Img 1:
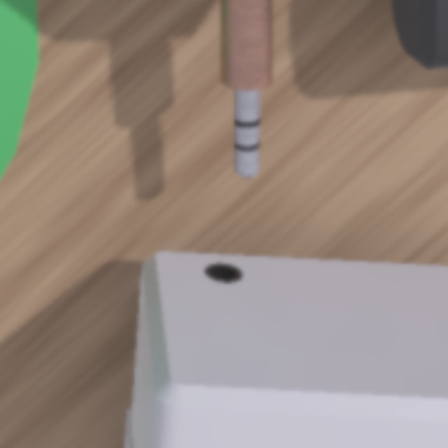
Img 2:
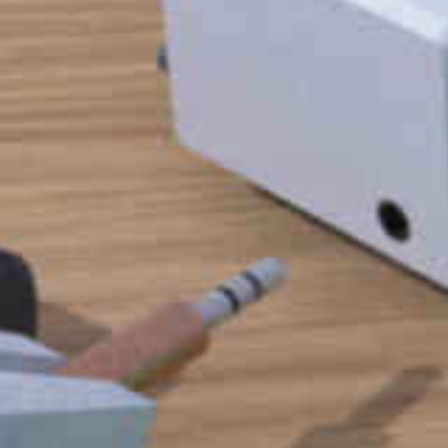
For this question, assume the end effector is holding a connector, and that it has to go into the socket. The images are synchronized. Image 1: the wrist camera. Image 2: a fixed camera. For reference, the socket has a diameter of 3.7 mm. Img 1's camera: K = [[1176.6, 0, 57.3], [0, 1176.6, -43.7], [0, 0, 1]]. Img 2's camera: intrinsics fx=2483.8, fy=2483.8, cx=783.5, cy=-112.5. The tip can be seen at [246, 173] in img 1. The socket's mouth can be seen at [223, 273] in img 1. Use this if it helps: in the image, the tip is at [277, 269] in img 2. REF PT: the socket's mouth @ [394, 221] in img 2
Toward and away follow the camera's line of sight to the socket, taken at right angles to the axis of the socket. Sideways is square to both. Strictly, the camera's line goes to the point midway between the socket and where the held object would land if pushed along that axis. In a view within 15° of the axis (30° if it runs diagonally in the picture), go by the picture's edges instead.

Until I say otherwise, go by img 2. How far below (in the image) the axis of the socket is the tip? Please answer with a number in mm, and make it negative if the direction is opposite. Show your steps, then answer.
Tip at [277, 269], socket at [394, 221]
Gap along the axis ≈ 16.1 mm
Pushed straight in, it lands at [382, 206]
Its miss has a component of 17.9 px up in the image
Scale that way ≈ 8.59 px/mm
Offset = 17.9 / 8.59 = 2.1 mm
Answer: -2.1

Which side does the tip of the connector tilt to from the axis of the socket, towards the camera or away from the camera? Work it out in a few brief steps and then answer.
Tip at [277, 269]
20 mm back along its center line: [144, 353]
If it were straight, that would be at [133, 353]
The difference has a component of 8.9 px towards the camera
At about 4.54 px/mm, that's 8.9 / 4.54 = 2.0 mm
Its back end leans asin(2.0 / 20) = 6° that way, so its tip points away from the camera
Answer: away

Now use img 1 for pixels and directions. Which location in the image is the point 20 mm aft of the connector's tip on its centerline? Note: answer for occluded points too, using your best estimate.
[246, 39]

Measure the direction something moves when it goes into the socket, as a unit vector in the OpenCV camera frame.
[-0.05, 0.97, 0.25]

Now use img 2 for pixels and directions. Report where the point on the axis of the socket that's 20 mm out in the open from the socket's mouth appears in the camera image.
[262, 300]

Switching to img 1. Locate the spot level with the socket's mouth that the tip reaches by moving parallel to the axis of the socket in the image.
[237, 278]
